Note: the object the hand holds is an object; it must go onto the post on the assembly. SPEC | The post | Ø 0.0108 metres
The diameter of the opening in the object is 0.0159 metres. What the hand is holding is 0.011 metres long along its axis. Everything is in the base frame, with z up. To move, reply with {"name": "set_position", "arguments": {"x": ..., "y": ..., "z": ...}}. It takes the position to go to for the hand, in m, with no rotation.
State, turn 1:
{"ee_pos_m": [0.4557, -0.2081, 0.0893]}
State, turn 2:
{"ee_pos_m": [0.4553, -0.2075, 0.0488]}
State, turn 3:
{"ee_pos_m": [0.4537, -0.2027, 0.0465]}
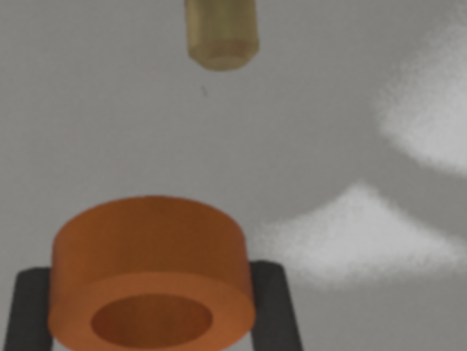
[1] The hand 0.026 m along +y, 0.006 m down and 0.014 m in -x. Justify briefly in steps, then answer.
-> Now at [0.4537, -0.2027, 0.0465]
Move by [-0.0140, 0.0260, -0.0060]
x: 0.4537 - 0.0140 = 0.4397
y: -0.2027 + 0.0260 = -0.1767
z: 0.0465 - 0.0060 = 0.0405
Answer: {"name": "set_position", "arguments": {"x": 0.4397, "y": -0.1767, "z": 0.0405}}

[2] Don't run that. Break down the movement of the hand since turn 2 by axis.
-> [-0.0016, 0.0048, -0.0023]
